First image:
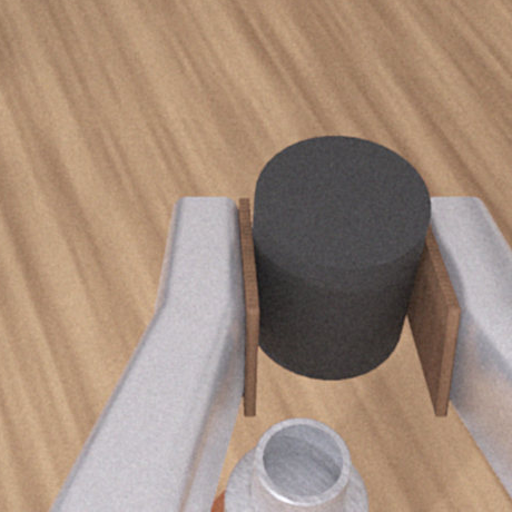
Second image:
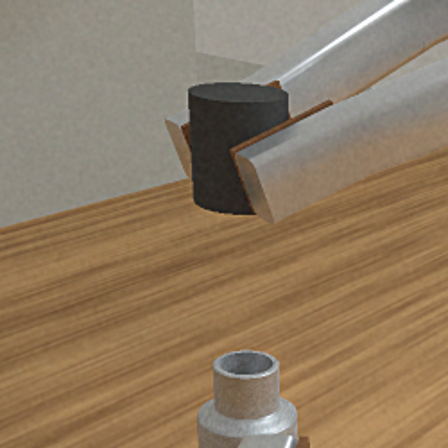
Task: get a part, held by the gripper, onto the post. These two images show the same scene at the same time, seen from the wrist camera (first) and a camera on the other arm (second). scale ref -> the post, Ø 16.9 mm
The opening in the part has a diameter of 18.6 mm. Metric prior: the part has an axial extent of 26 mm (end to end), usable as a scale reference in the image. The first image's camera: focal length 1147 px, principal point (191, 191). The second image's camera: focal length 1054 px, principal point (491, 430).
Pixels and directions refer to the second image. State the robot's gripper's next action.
It's lined up and straight, so guide it straight on.
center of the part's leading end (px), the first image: (324, 314)
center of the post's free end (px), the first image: (302, 459)
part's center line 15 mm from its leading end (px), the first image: (334, 250)
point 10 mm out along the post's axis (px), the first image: (307, 430)
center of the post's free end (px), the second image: (246, 363)
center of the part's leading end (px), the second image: (241, 201)
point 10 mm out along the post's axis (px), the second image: (244, 327)
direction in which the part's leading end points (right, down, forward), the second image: [-0.08, 0.88, 0.47]
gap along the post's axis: 0.043 m
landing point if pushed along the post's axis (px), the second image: (246, 363)
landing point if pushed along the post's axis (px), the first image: (302, 460)

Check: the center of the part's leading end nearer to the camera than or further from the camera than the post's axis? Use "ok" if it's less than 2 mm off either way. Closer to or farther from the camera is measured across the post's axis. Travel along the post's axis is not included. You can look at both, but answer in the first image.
ok

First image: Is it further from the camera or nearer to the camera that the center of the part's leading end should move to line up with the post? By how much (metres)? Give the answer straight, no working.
0.000 m
